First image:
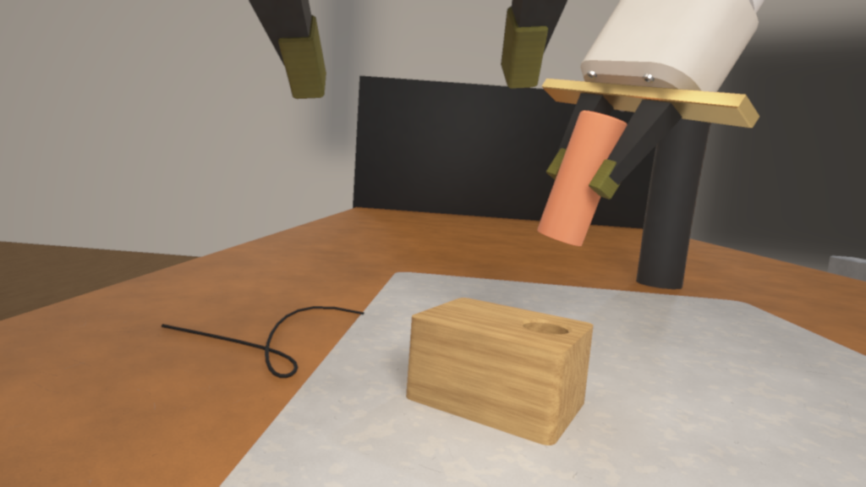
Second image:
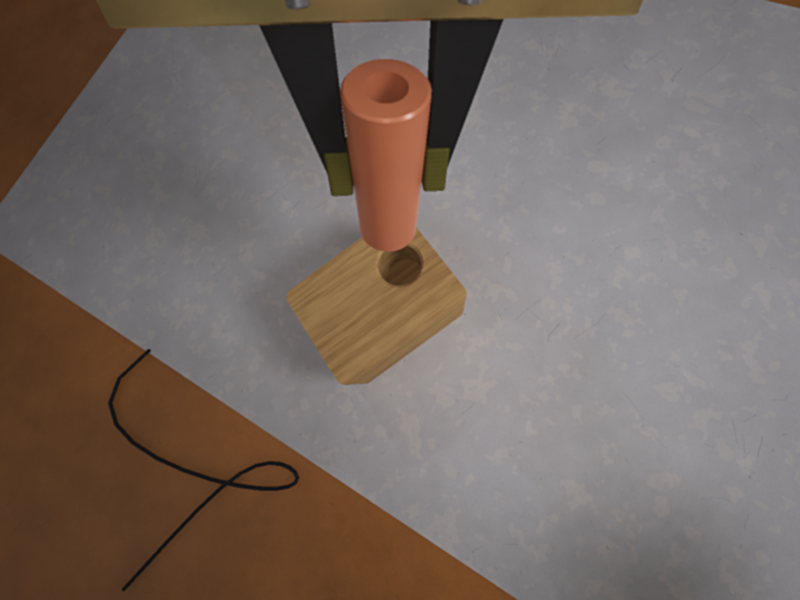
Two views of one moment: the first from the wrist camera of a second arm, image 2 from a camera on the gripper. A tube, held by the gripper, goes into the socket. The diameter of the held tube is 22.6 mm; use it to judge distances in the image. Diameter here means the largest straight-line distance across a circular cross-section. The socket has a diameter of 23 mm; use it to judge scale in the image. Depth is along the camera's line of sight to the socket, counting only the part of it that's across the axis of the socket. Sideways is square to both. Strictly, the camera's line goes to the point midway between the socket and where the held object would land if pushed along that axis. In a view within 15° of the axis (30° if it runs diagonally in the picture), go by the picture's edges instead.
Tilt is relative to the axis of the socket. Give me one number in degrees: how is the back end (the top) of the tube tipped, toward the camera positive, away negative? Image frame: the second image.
-6°
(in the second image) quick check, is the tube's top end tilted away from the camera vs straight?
yes
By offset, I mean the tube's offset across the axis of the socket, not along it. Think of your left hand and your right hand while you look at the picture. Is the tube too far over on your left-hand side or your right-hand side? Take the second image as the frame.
It's too far over on the right-hand side.
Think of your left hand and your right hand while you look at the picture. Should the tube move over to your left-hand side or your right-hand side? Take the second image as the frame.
It should move over to the left-hand side.
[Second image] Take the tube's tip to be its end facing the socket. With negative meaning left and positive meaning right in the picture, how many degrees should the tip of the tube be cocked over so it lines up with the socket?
13°
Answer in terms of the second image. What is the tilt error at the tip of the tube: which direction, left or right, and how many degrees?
Left, 13°
